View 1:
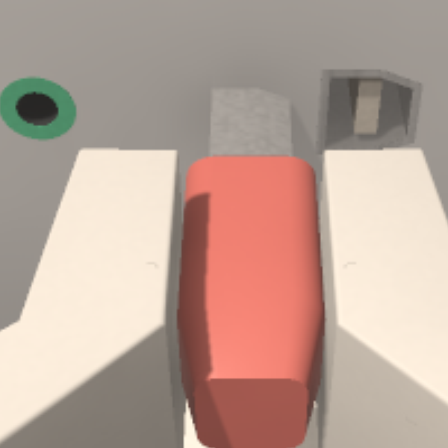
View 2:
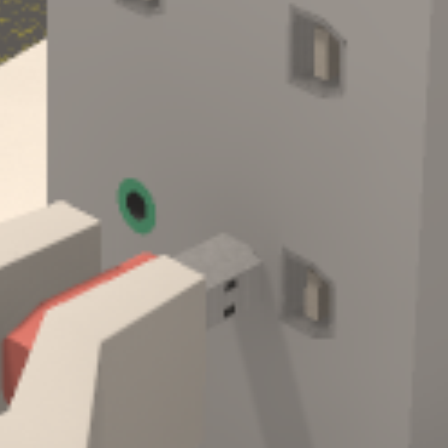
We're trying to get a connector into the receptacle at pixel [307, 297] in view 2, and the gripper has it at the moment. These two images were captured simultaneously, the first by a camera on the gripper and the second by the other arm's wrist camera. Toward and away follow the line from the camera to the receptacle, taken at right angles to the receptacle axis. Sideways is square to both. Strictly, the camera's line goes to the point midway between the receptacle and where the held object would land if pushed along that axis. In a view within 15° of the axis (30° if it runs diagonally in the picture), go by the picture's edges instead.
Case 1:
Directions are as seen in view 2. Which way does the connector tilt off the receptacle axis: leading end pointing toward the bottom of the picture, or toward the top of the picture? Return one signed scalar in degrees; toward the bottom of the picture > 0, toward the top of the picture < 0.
0.0
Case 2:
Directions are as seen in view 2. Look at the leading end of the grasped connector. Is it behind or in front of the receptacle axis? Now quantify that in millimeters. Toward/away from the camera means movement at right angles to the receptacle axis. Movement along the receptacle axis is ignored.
behind, 9.2 mm
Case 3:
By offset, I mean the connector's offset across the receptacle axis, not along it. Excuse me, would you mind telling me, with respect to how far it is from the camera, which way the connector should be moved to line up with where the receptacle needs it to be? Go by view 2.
Nearer the camera
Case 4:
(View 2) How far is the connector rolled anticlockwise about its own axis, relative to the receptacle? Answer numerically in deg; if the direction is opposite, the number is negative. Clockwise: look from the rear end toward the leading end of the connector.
0.9
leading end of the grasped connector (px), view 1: [251, 120]
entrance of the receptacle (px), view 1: [368, 113]
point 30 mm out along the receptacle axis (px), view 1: [400, 360]
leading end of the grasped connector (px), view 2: [243, 270]
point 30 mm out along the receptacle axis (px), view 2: [119, 398]
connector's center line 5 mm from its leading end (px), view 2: [214, 285]
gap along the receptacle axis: 0.1 mm
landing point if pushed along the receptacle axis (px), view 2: [244, 270]
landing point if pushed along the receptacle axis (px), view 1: [251, 119]
